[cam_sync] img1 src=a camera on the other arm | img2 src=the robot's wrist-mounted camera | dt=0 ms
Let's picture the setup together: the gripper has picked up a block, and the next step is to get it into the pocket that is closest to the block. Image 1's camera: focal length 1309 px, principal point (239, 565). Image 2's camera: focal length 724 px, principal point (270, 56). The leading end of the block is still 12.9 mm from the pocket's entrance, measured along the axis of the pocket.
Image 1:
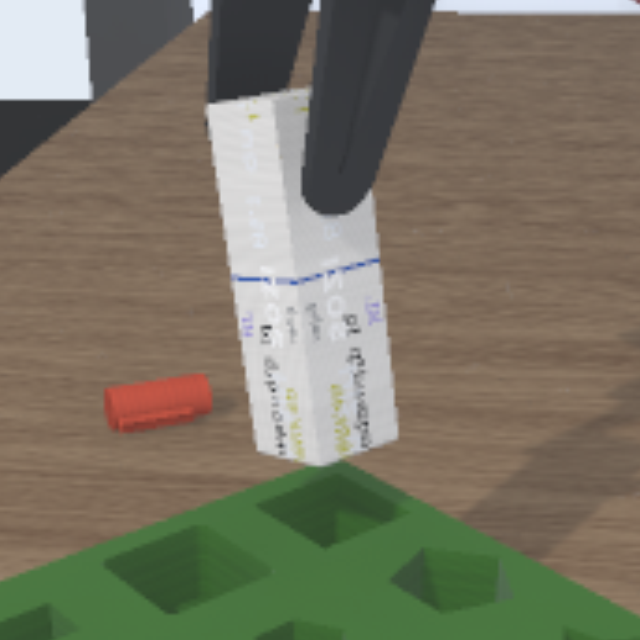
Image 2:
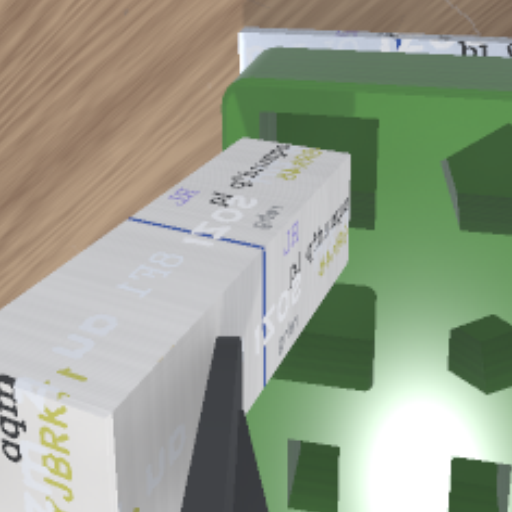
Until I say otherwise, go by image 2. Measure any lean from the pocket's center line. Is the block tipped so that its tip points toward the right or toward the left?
Its tip points toward the right.
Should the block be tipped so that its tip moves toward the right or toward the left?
Its tip should move toward the left.
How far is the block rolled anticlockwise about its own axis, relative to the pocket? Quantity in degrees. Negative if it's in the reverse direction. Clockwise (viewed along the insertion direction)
0.0
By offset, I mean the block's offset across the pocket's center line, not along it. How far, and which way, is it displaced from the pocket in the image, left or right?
1.8 mm left
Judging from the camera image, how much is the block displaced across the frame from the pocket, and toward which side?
1.8 mm toward the left
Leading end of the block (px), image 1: (327, 446)
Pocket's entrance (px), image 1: (331, 508)
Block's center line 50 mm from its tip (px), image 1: (293, 181)
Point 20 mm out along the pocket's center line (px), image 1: (333, 416)
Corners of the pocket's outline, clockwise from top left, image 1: (253, 505), (337, 472), (411, 512), (325, 549)
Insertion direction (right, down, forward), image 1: [0.02, 0.85, 0.52]
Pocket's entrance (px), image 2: (317, 170)
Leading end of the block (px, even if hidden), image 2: (295, 197)
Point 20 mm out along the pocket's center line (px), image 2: (299, 218)
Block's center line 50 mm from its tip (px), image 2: (124, 375)
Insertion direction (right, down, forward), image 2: [0.20, -0.24, 0.95]
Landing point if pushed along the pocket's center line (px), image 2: (307, 168)
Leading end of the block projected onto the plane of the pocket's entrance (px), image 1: (326, 505)
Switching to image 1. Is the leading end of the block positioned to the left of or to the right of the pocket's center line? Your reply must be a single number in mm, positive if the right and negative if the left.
-1.0
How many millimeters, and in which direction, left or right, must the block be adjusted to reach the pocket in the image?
1.0 mm, right
